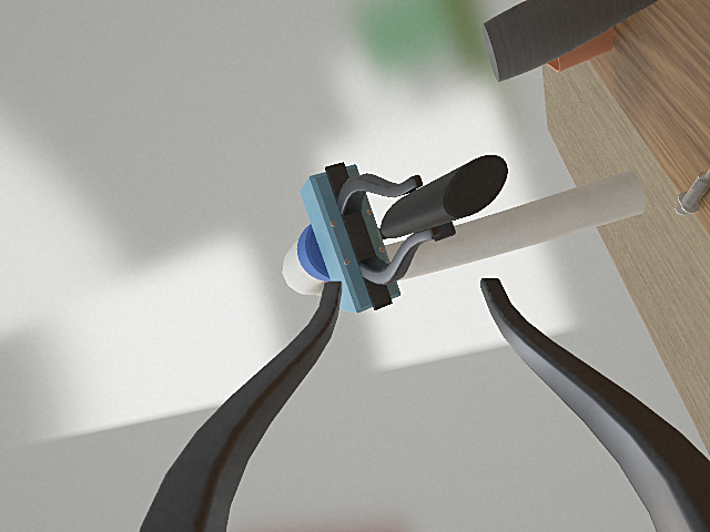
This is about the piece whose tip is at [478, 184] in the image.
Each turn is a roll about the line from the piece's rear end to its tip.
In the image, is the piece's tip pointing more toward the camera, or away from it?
toward
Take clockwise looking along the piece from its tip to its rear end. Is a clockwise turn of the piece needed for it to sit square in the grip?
yes
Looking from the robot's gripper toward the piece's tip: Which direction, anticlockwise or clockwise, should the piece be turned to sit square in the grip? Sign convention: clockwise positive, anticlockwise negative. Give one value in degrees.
-18.3
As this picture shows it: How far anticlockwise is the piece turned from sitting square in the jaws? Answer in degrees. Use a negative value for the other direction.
18.3
